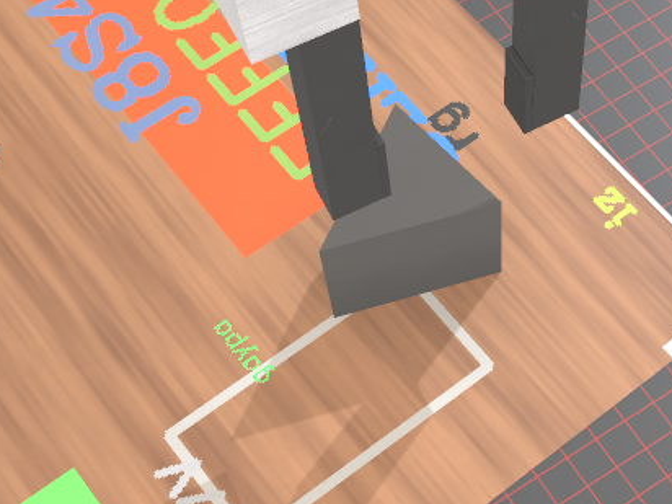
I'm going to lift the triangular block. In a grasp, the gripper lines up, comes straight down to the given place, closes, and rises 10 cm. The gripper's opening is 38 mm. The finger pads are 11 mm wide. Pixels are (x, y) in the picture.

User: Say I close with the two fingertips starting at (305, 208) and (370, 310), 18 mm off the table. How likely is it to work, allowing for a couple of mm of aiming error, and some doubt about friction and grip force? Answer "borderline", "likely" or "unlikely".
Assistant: borderline
